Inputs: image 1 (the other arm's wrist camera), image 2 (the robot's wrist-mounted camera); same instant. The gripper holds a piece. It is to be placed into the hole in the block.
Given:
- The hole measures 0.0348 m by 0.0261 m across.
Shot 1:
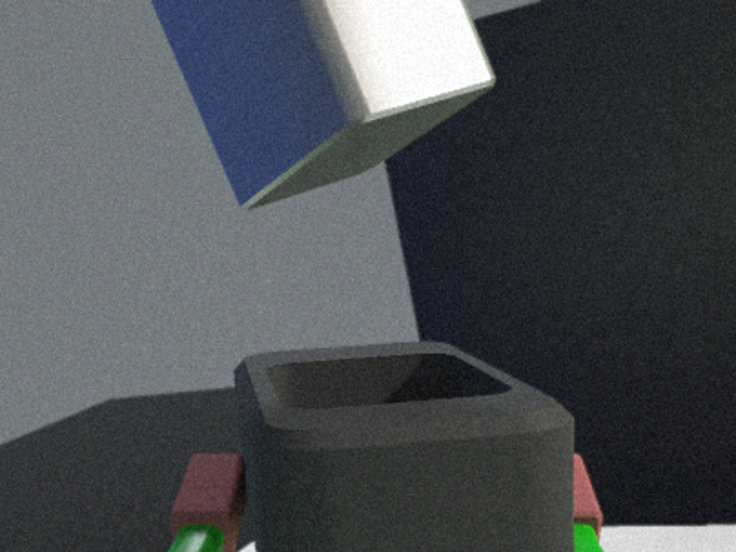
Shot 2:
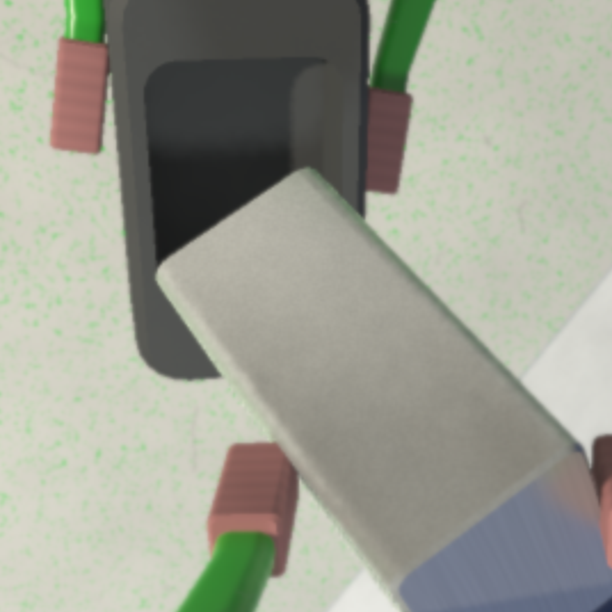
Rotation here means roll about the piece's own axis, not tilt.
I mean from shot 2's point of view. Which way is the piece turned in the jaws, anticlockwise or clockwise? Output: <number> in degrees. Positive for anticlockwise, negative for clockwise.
+16
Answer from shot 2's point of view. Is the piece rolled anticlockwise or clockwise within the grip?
Anticlockwise
